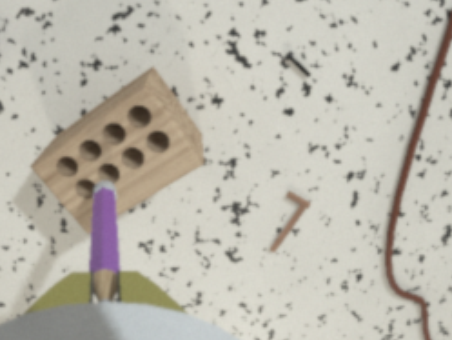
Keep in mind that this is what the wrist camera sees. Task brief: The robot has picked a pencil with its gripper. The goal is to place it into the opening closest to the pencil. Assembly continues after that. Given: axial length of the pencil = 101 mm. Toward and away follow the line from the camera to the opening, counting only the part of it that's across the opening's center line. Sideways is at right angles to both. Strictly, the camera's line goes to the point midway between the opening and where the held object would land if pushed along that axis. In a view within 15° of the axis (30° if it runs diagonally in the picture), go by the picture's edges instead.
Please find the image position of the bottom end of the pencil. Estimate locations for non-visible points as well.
(104,190)
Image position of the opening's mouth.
(108,173)
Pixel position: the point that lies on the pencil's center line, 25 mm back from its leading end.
(104,209)
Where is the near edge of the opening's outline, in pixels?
(112,164)
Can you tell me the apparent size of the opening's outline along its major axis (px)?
23
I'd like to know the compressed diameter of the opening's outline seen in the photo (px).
21
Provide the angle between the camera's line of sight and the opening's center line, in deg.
24.8
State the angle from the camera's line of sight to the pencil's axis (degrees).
18.9
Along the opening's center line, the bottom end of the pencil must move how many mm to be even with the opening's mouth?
11 mm
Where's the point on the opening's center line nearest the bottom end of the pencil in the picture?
(105,182)
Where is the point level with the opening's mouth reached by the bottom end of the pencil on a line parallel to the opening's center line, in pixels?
(108,181)
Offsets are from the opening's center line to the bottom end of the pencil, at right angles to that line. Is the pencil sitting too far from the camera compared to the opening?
Yes
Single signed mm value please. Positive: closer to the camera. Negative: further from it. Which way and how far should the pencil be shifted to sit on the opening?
4
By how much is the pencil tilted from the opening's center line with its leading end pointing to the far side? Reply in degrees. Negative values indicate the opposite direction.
9.5
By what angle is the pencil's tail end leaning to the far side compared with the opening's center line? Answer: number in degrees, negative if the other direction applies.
-9.5
